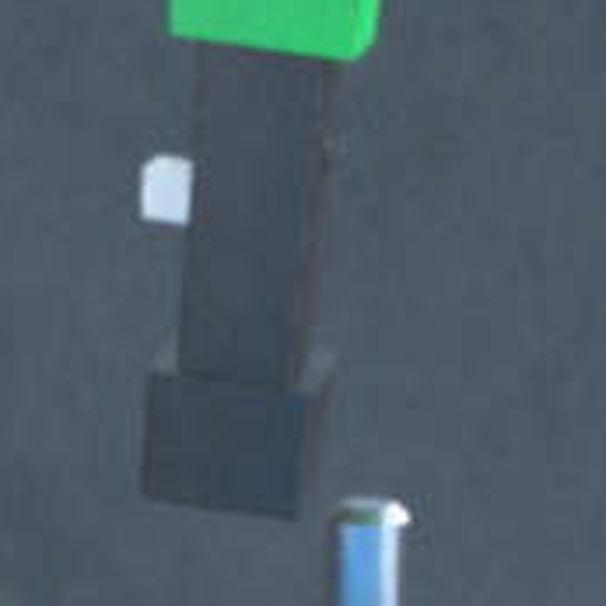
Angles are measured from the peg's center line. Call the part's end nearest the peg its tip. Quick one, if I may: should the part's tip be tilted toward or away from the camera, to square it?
Toward
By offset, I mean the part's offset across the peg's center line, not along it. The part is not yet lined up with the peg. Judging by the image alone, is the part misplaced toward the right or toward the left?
Toward the left
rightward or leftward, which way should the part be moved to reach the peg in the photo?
rightward
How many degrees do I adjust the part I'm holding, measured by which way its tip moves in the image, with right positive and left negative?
5°
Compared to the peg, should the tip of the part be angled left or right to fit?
Right.
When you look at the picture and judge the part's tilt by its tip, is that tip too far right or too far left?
The tip is too far left.
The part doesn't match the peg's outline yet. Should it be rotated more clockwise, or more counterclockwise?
It should be rotated more counterclockwise.
